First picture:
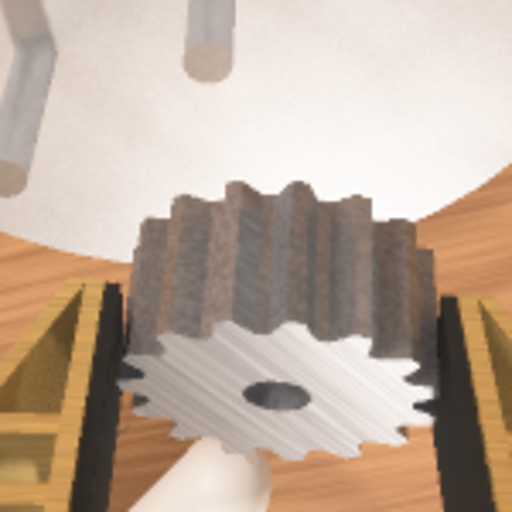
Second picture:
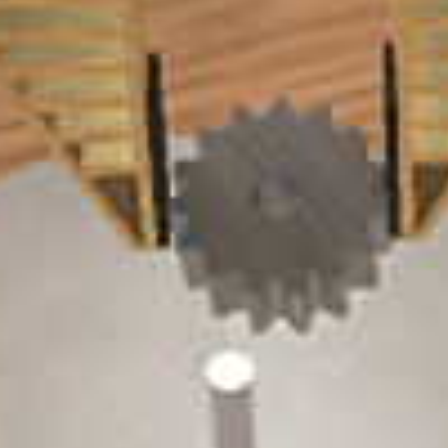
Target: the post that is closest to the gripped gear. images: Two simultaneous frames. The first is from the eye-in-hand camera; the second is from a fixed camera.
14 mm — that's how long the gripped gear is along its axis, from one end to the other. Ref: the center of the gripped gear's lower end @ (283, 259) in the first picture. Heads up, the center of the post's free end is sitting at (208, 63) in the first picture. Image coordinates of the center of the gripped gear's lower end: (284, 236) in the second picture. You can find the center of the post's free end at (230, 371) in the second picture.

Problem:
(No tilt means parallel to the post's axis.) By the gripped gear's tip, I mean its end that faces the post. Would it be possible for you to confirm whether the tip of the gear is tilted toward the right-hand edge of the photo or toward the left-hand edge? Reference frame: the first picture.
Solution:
It is tilted toward the right-hand edge.
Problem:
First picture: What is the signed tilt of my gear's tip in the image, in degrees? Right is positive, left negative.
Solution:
3°
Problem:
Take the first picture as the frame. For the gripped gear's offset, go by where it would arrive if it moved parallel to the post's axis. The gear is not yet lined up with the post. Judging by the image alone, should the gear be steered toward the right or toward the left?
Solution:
Toward the left
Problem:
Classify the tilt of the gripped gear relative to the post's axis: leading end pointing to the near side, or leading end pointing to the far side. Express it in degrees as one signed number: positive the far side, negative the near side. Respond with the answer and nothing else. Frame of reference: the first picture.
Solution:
-16
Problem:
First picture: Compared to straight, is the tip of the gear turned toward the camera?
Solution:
Yes
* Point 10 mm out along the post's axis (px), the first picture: (204, 117)
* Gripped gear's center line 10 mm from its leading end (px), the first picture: (278, 357)
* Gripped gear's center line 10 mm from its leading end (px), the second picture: (279, 206)
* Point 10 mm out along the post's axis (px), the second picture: (226, 328)
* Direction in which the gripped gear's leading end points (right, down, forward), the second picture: [0.00, 0.43, 0.90]
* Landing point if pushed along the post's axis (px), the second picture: (291, 371)
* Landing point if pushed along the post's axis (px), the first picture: (280, 69)
